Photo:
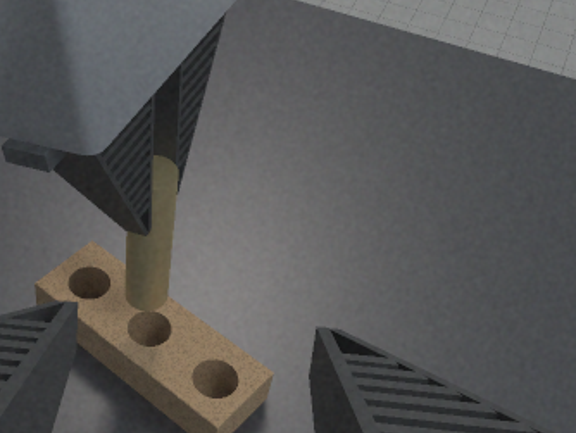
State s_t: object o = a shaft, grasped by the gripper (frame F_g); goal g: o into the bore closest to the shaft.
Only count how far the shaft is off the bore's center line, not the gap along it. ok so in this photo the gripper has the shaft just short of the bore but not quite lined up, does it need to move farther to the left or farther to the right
farther to the right
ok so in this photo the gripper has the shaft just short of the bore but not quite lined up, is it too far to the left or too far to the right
too far to the left
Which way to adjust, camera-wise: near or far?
Near.
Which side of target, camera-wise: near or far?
Far.
